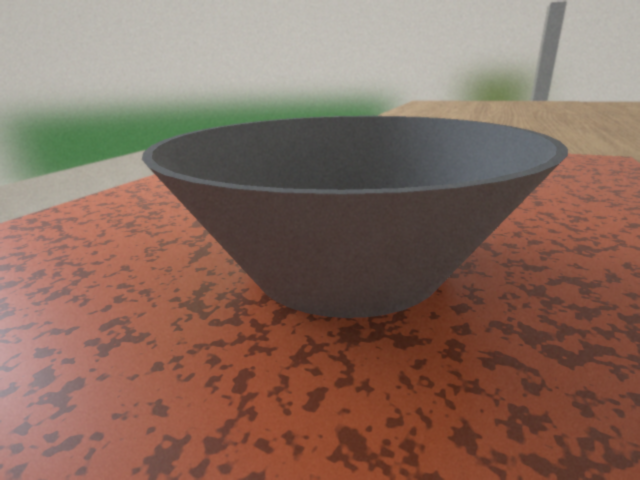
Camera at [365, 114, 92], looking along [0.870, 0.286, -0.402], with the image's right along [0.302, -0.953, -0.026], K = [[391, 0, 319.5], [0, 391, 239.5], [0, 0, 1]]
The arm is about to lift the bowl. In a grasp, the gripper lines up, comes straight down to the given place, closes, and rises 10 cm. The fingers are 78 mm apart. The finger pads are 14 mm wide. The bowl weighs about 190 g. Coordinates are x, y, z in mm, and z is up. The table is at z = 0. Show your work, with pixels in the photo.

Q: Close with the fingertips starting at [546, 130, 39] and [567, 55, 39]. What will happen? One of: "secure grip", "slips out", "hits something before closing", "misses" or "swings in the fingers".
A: Open fingertips: [407, 189] and [578, 187]
Their height above the table: 39 mm
Way in: clear.
The fingers overlap it by 25 mm from their tips.
Width at the pads: 18 mm
Once gripped, the pads press on it about 15° from head-on.
Weight: about 190 g
Center of mass: [346, 213], 75 mm horizontally from the middle of where it's gripped
That's more twist than the pads can resist.
Answer: swings in the fingers
